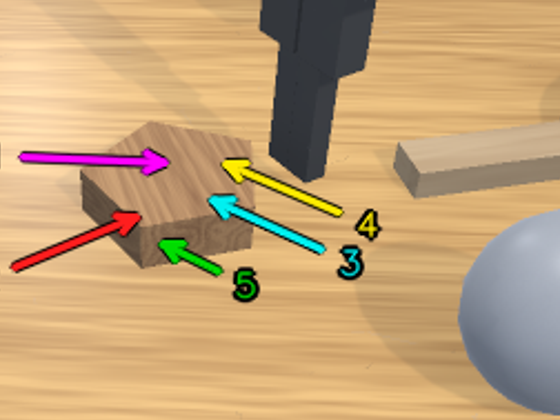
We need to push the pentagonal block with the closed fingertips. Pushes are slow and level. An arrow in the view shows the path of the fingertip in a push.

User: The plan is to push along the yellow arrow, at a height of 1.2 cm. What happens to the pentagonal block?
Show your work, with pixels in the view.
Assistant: The push goes from (338, 212) to (226, 164).
In the view, it goes mostly left.
The center of mass is at (174, 191).
The push's line passes above the center of mass.
Pushing left, above the center of mass, turns it counterclockwise.
Answer: It slides, and turns counterclockwise by about 25° (seen from above).
